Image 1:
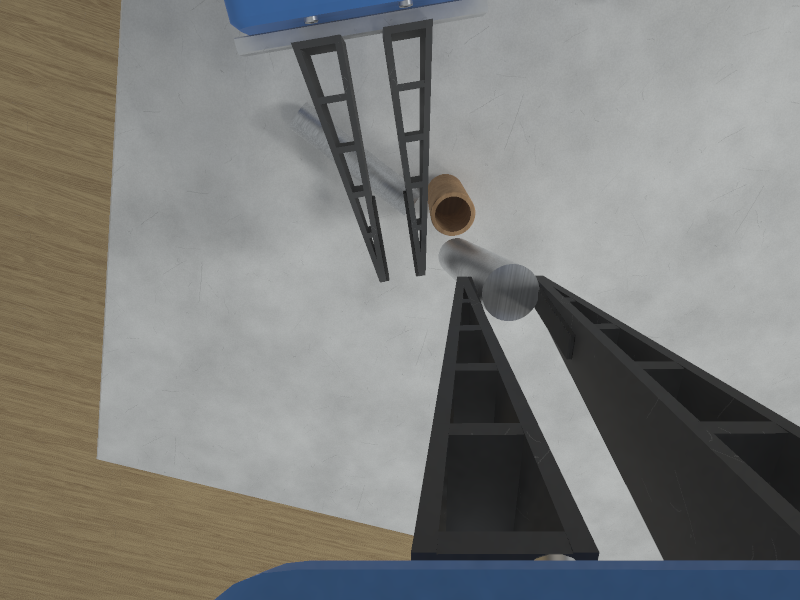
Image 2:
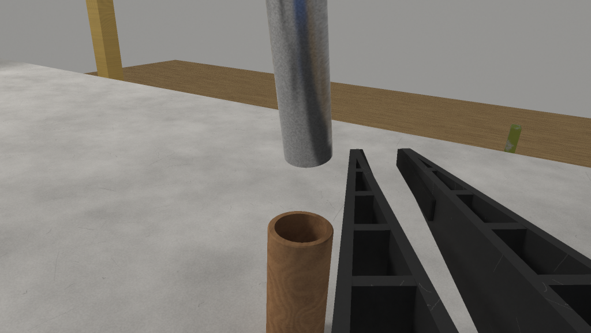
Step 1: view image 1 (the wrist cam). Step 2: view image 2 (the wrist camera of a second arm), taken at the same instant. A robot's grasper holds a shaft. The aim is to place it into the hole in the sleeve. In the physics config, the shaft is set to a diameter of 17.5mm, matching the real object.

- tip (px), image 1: (456, 256)
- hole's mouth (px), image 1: (452, 214)
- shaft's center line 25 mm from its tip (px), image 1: (468, 264)
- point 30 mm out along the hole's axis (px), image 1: (459, 231)
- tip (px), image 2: (308, 153)
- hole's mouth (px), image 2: (300, 227)
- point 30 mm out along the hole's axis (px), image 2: (305, 145)
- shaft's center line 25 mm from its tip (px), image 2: (303, 88)
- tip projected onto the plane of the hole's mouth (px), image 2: (305, 206)
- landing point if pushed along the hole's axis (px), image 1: (452, 242)
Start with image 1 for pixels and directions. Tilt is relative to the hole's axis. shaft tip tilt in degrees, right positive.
-9
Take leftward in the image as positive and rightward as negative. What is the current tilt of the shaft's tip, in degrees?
9°
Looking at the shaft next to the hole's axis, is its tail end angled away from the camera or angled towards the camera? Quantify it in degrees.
9 degrees towards
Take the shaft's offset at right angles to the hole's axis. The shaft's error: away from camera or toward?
Away from the camera.
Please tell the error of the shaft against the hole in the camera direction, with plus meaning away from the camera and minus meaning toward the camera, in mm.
+14.2 mm
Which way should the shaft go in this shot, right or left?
It should go right.
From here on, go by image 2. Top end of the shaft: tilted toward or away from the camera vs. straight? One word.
toward
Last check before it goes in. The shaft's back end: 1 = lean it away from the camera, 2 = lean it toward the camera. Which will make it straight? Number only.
1
